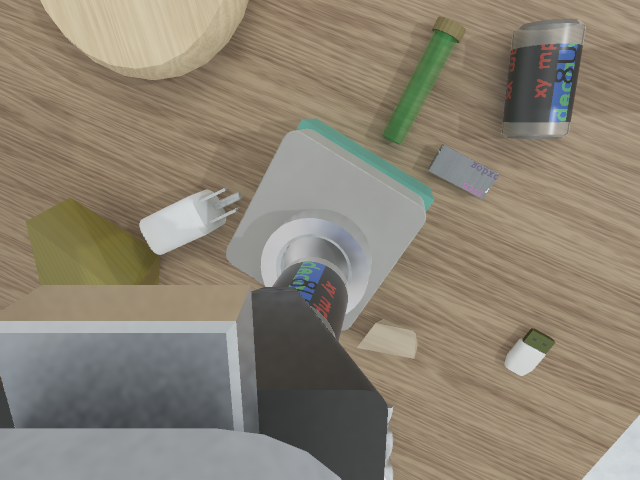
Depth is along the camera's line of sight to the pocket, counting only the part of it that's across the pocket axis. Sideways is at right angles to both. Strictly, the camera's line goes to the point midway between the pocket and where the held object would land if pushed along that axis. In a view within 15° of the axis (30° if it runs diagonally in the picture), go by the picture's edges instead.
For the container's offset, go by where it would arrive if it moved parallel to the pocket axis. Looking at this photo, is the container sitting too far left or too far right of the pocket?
It's sitting too far right.
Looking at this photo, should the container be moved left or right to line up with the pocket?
It should be moved left.
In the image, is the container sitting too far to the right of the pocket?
Yes
